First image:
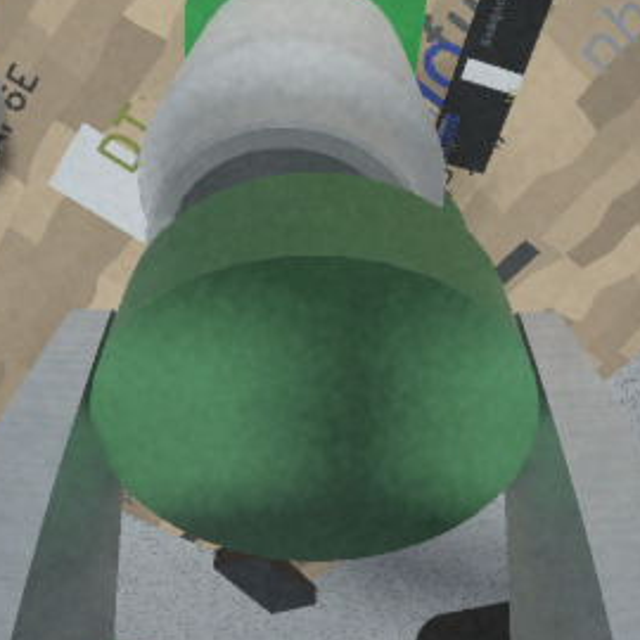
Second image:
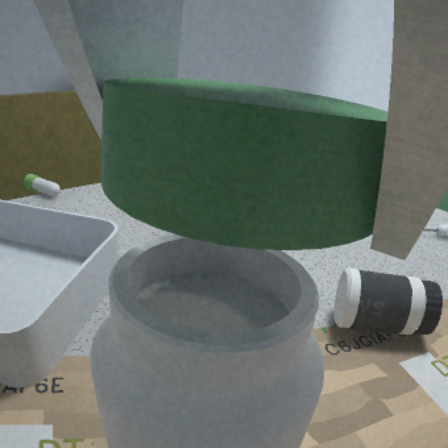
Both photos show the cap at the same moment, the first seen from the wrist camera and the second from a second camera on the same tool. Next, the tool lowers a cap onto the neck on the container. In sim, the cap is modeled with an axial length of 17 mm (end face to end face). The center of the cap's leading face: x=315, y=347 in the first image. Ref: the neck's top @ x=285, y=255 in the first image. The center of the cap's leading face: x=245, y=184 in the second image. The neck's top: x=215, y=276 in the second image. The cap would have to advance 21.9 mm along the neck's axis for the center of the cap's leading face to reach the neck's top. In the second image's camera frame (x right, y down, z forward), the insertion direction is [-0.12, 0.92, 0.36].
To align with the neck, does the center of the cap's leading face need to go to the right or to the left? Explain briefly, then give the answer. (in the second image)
Leading end at x=245, y=184, neck at x=215, y=276
Gap along the axis ≈ 21.9 mm
Pushed straight on, it lands at x=233, y=284
Its miss has a component of 18.6 px to the right
Scale that way ≈ 4.77 px/mm
Offset = 18.6 / 4.77 = 3.9 mm
Answer: Left
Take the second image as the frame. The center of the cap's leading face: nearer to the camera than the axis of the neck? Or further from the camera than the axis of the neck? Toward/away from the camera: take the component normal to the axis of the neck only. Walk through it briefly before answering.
The second image: leading end at x=245, y=184, neck at x=215, y=276
The first image: leading end at x=315, y=347, neck at x=285, y=255
Let g be the gap along the axis, d the offset away from the second image's camera, and s the offset to the right in the second image
s ≈ 3.9 mm
In the second image it looks 17.1 mm out along the axis: 0.85 g + 0.53 d - 0.02 s = 17.1
In the first image it looks 11.9 mm out along the axis: 0.55 g - 0.67 d - 0.5 s = 11.9
Solving: g = 21.9 mm, d = -2.7 mm
Answer: Nearer
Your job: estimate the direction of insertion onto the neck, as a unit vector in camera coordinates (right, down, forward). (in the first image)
[0.01, -0.61, 0.79]
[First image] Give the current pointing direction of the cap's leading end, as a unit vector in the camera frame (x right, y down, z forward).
[0.01, -0.61, 0.79]
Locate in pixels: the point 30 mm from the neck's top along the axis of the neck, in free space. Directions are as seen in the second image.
x=229, y=135
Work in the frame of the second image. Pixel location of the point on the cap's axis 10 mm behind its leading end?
x=252, y=130
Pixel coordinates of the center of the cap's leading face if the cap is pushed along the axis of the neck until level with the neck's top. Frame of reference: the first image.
x=315, y=256
